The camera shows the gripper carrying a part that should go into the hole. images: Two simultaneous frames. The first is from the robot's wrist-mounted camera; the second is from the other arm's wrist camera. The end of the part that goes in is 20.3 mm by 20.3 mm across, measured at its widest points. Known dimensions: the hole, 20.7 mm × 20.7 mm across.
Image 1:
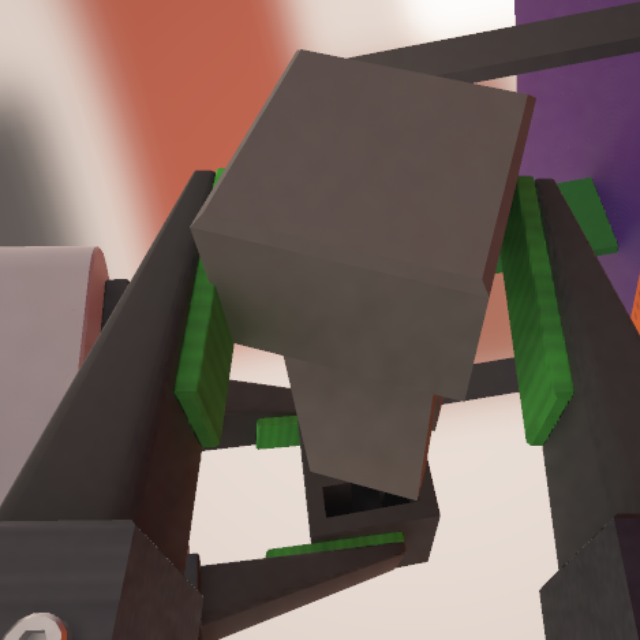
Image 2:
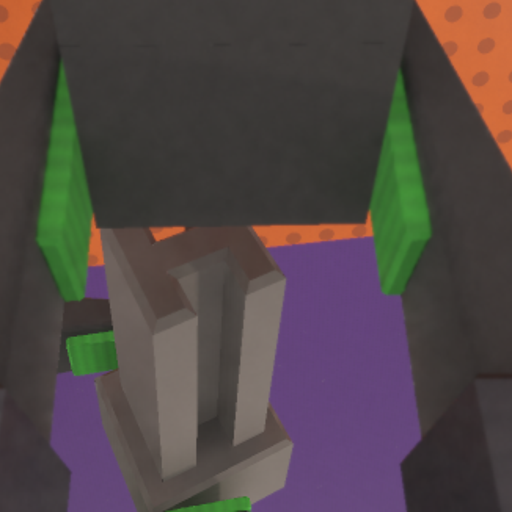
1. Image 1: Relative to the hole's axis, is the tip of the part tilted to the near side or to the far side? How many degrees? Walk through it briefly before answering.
If it were straight, the part would be seen about 25° from end-on
It's seen about 23° from end-on
Its back end leans 25 - 23 = 2° to the near side, so its tip points to the far side
So: Far side, 2 degrees
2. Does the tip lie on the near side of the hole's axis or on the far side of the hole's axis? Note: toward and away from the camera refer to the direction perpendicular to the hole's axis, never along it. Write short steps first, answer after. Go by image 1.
Image 1: tip at (378, 437), hole at (366, 464)
Image 2: tip at (190, 245), hole at (228, 132)
Let g be the gap along the axis, d the offset away from image 1's camera, and s the offset to the right in image 1
s ≈ 2.5 mm
In image 1 it looks 4.9 mm out along the axis: 0.39 g + 0.92 d - 0.02 s = 4.9
In image 2 it looks 16.3 mm out along the axis: 0.69 g - 0.15 d - 0.71 s = 16.3
Solving: g = 25.1 mm, d = -5.2 mm
So: Near side
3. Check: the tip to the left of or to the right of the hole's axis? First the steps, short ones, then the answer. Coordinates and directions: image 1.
Tip at (378, 437), hole at (366, 464)
Gap along the axis ≈ 25.1 mm
Pushed straight in, it lands at (376, 486)
Its miss has a component of 11.3 px right
Scale that way ≈ 4.46 px/mm
Offset = 11.3 / 4.46 = 2.5 mm
So: Right
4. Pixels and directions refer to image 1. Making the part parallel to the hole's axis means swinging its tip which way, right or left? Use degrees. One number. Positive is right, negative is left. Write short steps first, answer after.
Tip at (378, 437)
50 mm back along its center line: (379, 284)
If it were straight, that would be at (385, 274)
The difference has a component of 6.3 px left
At about 7.65 px/mm, that's 6.3 / 7.65 = 0.8 mm
Its back end leans asin(0.8 / 50) = 1° that way, so its tip points right
So: -1
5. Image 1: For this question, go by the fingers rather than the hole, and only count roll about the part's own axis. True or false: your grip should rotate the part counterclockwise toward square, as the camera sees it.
True
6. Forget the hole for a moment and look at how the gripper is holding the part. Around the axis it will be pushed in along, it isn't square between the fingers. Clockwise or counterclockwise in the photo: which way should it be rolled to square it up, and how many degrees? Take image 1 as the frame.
counterclockwise, 16 degrees
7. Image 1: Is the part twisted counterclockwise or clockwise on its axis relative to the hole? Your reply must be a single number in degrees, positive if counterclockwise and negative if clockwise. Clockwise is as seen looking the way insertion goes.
-26
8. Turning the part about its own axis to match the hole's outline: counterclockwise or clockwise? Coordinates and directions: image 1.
Counterclockwise
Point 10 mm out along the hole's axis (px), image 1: (366, 446)
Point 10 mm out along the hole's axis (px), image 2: (228, 186)
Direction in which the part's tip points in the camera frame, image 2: [0.04, -0.72, -0.69]
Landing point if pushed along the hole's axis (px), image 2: (183, 123)
